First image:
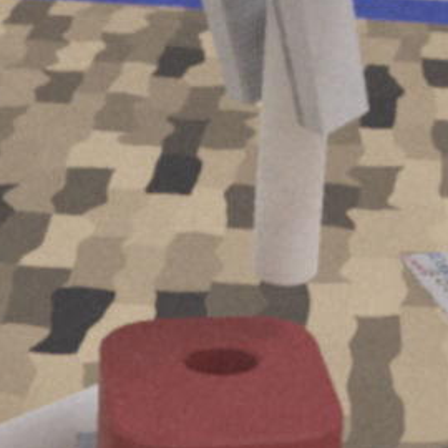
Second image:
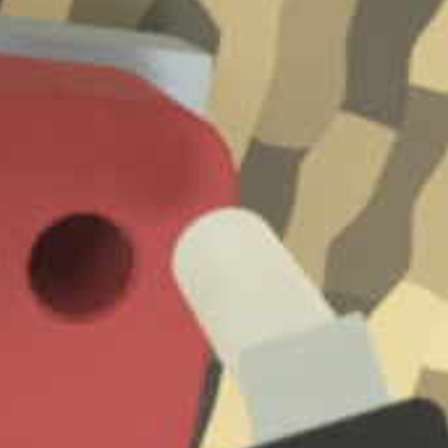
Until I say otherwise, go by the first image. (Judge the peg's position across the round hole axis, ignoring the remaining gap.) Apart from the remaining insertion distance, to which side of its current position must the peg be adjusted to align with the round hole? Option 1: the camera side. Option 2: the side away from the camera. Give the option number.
1

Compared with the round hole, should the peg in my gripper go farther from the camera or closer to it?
It should go closer to the camera.

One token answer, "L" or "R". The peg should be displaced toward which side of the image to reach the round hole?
L

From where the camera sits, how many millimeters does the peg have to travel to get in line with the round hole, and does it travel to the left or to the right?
11 mm, to the left

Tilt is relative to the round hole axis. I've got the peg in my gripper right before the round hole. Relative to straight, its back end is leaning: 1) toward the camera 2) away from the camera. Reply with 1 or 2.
1

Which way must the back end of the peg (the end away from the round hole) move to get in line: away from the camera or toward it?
Away from the camera

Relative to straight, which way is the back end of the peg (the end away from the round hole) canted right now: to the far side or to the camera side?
Camera side
